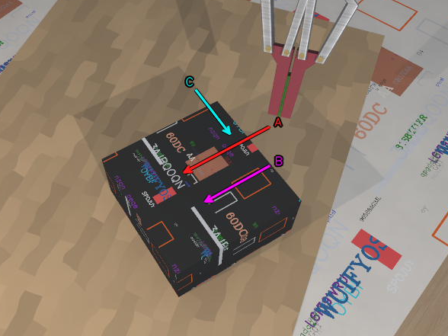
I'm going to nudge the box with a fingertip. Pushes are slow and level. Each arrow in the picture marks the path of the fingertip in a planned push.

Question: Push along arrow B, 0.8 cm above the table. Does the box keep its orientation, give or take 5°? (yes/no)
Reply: yes
